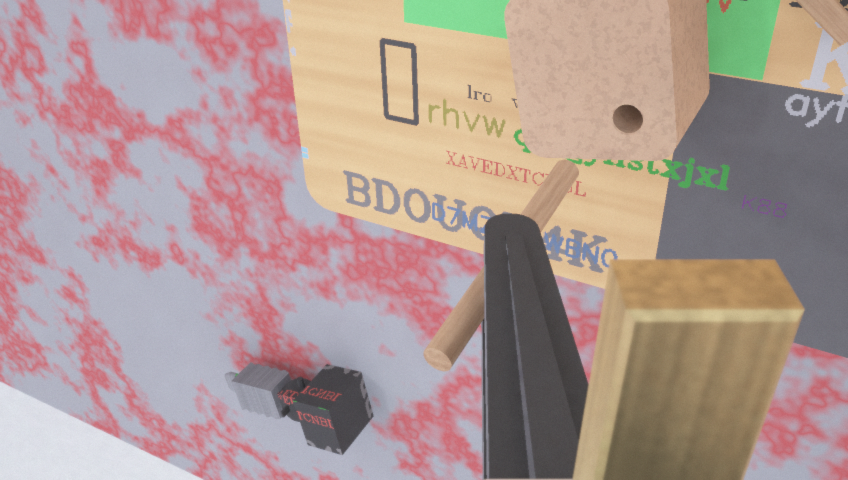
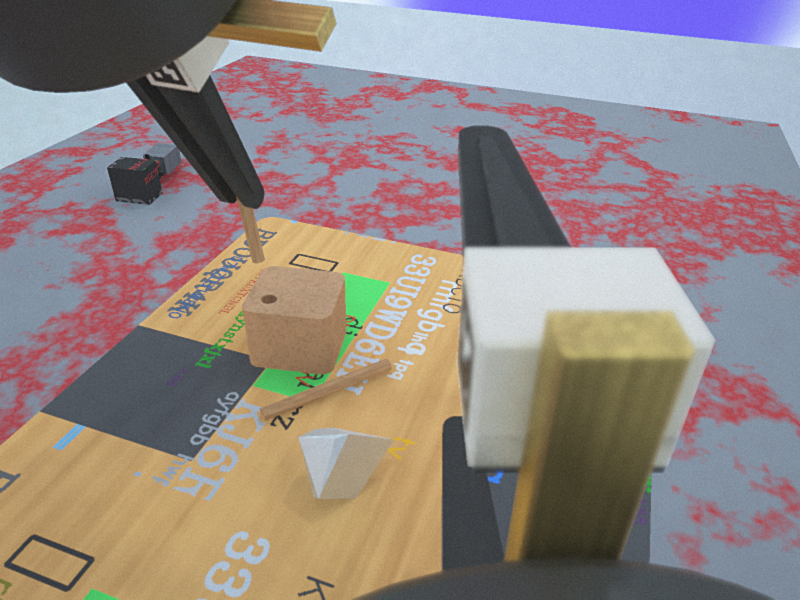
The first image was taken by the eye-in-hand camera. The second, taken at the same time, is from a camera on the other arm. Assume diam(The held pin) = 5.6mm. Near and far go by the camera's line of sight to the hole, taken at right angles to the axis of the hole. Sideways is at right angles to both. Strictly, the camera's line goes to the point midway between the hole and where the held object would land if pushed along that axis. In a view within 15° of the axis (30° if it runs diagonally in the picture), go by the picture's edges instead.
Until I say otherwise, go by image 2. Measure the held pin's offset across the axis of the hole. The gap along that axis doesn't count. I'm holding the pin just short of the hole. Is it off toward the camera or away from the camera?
It's off away from the camera.
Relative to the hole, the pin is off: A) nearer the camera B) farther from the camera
B
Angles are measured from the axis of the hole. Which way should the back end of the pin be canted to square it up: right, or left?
It should be canted right.
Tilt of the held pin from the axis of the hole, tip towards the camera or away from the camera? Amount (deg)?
towards, 5 degrees
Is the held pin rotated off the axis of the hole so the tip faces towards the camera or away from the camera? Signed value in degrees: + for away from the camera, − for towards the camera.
-5
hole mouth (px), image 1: (627, 119)
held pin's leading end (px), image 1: (566, 170)
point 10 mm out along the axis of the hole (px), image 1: (613, 138)
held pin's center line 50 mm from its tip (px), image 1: (464, 319)
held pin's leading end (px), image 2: (258, 260)
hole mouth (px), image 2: (269, 298)
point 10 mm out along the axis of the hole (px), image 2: (266, 279)
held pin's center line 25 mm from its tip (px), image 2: (245, 208)
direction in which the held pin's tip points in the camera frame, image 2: [0.09, 0.84, 0.53]
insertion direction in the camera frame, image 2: [-0.03, 0.81, 0.58]
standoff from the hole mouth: 13 mm
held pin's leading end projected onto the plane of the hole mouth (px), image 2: (261, 284)
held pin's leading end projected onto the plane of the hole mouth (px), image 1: (586, 146)
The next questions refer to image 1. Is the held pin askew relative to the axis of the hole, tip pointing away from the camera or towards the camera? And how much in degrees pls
towards, 7 degrees
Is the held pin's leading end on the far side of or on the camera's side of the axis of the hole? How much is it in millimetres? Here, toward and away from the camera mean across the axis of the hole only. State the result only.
far side, 12 mm
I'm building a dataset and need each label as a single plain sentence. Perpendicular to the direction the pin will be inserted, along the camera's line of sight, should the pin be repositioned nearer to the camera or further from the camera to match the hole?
It should be repositioned nearer to the camera.
